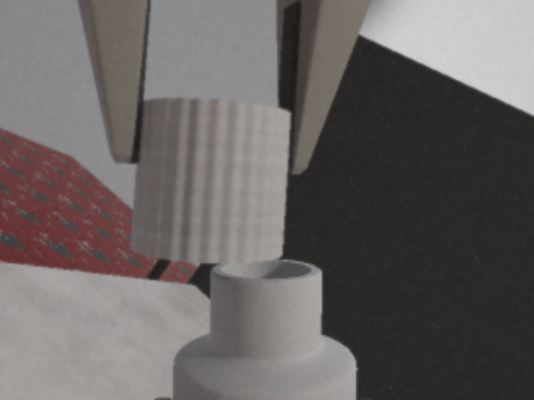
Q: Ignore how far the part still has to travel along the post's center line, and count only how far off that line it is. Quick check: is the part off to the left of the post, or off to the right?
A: It's off to the left.
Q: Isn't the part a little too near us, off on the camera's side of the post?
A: Yes
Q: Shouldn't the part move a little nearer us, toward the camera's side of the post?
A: No
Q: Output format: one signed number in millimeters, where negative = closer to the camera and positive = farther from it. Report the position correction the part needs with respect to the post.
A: 11.9
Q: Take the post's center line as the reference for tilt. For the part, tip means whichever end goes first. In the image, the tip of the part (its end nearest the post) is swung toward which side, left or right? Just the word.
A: left
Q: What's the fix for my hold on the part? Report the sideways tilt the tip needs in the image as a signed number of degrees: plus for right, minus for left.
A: 3°
